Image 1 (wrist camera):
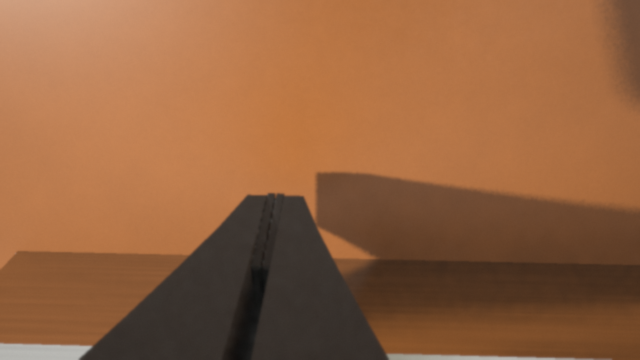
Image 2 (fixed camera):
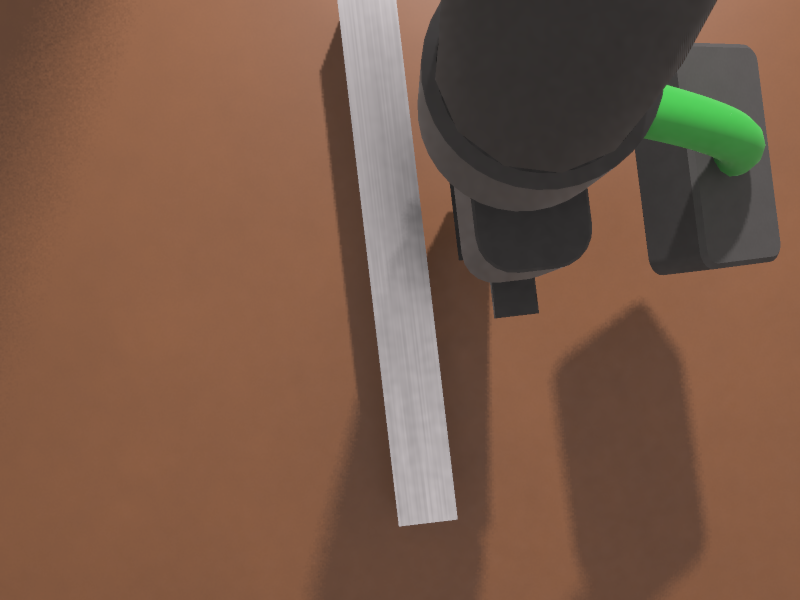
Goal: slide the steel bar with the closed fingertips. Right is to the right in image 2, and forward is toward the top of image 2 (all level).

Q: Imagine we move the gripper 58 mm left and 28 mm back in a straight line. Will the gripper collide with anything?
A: Yes
